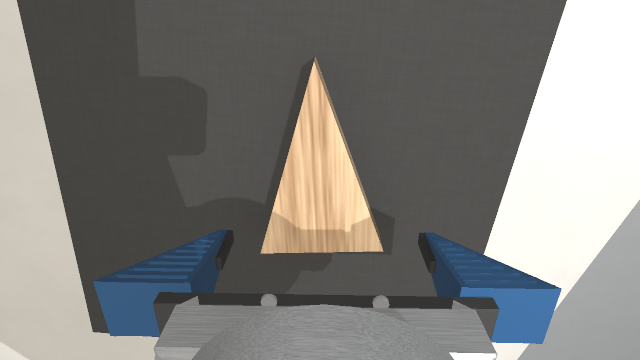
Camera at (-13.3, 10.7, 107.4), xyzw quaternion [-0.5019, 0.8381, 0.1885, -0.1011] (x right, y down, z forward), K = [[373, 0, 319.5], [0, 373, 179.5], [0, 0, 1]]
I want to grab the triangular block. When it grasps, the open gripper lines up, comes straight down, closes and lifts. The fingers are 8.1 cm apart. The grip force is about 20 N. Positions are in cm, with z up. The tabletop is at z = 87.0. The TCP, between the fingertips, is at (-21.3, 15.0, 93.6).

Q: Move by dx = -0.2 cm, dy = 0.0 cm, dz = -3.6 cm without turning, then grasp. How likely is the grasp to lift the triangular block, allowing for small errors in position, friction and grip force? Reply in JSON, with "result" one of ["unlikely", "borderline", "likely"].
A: {"result": "unlikely"}

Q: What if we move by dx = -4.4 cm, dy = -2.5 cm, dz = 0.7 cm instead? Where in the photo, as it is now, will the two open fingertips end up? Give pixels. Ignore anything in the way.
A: (329, 296) and (510, 299)

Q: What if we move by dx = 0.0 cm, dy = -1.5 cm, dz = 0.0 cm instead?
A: (263, 221) and (451, 223)
